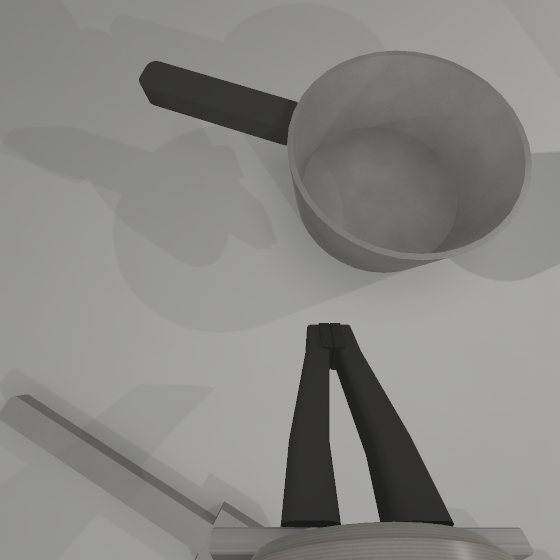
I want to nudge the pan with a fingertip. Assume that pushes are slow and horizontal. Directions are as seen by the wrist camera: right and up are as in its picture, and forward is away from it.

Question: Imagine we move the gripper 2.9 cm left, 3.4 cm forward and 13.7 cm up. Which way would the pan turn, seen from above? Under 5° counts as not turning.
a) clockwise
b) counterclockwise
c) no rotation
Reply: a
